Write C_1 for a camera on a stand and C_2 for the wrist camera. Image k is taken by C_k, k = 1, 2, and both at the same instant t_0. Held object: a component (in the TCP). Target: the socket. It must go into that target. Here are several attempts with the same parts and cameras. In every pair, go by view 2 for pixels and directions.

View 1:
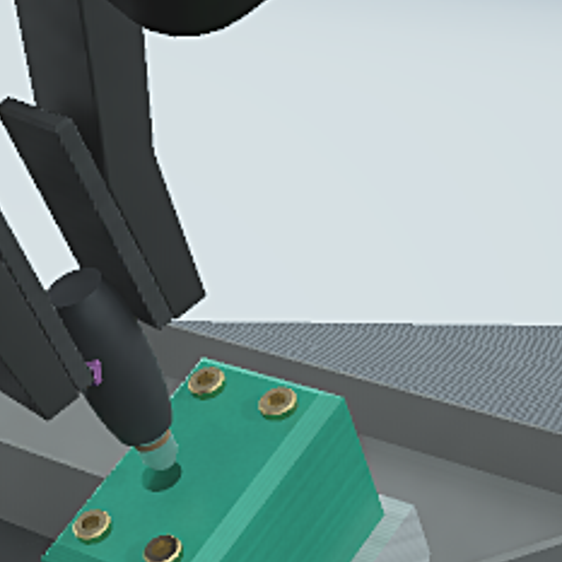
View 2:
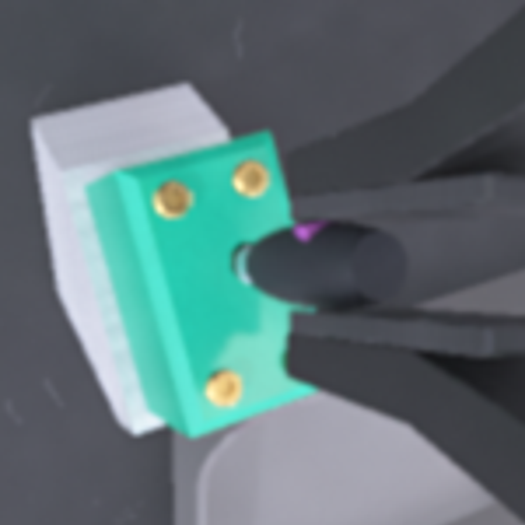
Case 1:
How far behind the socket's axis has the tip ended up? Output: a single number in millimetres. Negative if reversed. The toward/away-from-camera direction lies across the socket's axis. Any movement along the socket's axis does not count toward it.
-1.6
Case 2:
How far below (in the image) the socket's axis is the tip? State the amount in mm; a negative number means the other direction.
0.5
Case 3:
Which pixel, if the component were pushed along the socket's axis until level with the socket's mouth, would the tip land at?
(237, 264)
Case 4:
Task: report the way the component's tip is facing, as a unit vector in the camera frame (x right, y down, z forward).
[-0.46, -0.01, 0.89]

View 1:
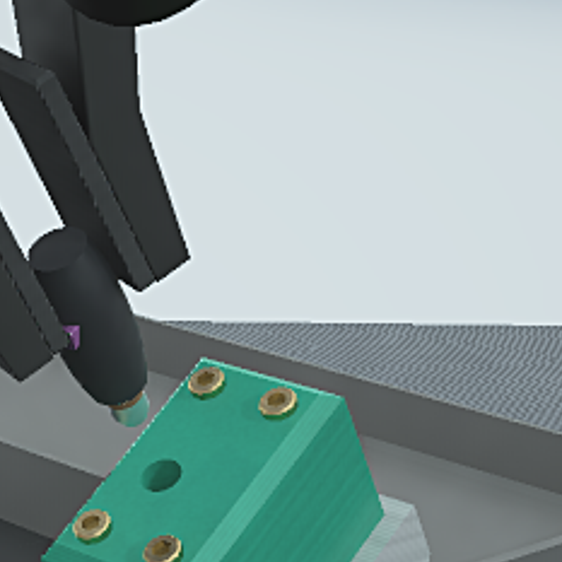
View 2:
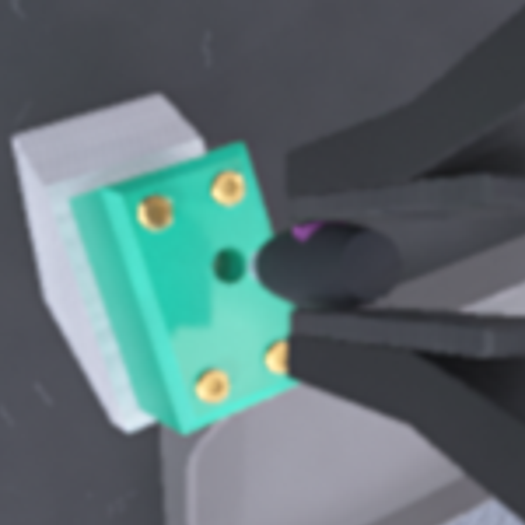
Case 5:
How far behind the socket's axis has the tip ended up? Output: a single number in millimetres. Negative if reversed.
0.0
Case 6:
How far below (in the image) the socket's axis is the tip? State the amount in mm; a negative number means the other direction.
0.0
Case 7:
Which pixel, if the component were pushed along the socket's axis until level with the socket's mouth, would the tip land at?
(229, 265)
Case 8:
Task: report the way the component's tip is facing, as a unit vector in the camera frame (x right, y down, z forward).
[-0.36, 0.00, 0.93]

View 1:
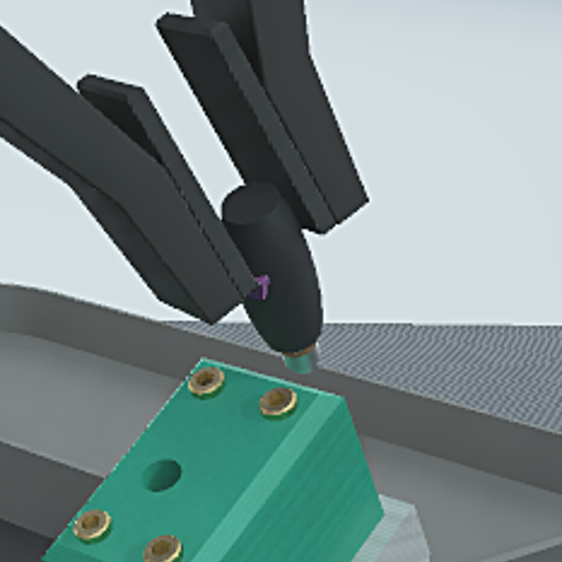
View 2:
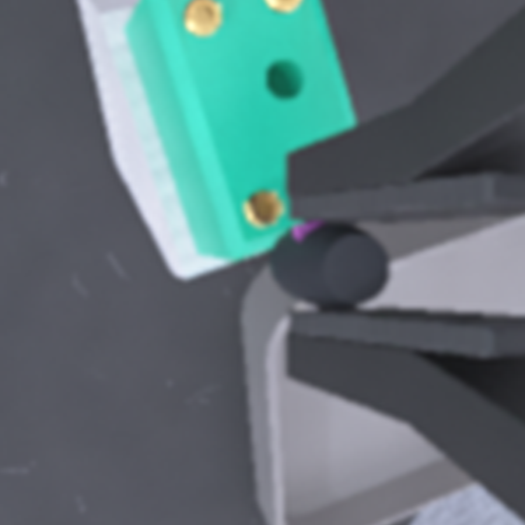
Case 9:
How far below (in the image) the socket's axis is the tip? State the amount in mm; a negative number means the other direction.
22.6
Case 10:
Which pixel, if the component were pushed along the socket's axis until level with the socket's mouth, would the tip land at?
(283, 258)
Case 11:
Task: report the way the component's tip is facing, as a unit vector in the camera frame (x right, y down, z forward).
[-0.20, -0.05, 0.98]

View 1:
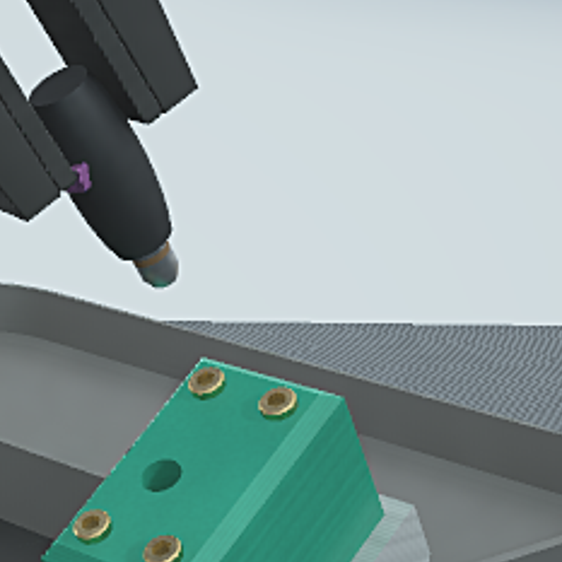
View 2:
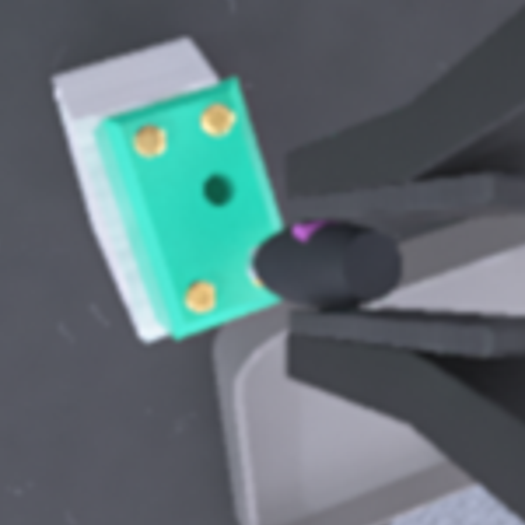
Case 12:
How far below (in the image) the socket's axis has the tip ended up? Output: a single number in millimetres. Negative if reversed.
10.3
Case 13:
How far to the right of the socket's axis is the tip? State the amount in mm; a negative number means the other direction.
-0.3
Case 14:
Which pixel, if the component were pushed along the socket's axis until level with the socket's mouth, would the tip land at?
(217, 255)
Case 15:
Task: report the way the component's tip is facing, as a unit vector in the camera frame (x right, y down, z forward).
[-0.38, -0.01, 0.92]
